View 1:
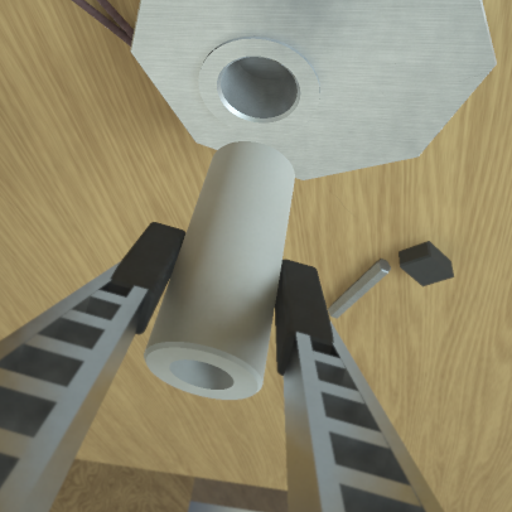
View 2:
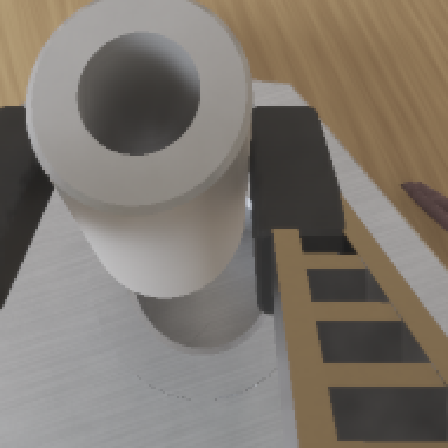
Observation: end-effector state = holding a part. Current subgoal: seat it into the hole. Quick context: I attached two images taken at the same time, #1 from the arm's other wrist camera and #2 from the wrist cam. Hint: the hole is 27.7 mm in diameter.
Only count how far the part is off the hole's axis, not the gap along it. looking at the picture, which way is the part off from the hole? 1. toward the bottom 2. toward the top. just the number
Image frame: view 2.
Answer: 2
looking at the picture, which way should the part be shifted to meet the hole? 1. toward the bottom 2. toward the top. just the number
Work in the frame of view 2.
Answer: 1
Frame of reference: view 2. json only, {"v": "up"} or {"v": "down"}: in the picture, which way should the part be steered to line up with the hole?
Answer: {"v": "down"}
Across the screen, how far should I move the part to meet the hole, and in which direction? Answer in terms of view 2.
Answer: 4 mm to the right
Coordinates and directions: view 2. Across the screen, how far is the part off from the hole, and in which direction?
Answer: 4 mm to the left
